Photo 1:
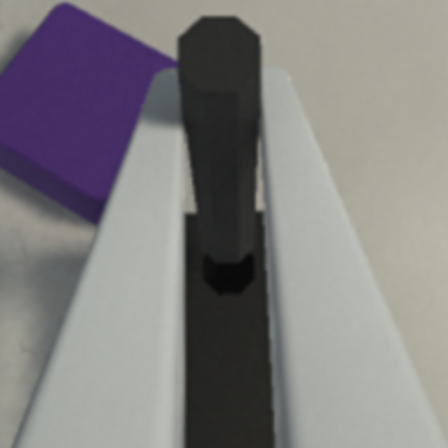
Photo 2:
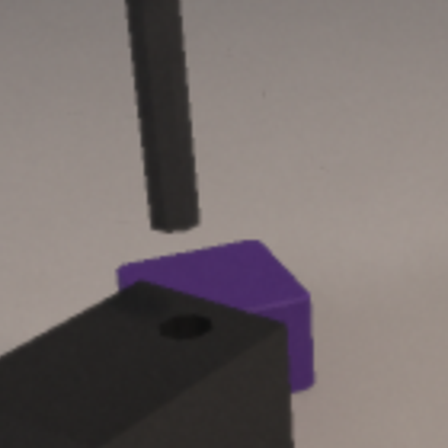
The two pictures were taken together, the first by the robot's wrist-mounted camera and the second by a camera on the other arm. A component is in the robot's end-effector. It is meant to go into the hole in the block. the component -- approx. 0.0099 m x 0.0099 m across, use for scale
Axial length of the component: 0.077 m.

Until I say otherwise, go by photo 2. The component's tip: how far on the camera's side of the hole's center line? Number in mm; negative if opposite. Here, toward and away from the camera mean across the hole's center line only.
0.0
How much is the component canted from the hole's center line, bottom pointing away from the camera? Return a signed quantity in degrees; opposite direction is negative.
0
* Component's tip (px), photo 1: [227, 236]
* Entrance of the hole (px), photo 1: [228, 268]
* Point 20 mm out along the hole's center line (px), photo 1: [227, 241]
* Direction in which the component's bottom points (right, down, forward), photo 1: [0.00, 0.47, 0.88]
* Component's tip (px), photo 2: [175, 222]
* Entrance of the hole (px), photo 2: [185, 326]
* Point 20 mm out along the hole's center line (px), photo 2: [176, 239]
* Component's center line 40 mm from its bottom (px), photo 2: [154, 24]
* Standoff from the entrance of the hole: 23.7 mm
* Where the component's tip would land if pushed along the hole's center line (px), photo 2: [185, 327]
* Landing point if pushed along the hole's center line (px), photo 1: [228, 268]
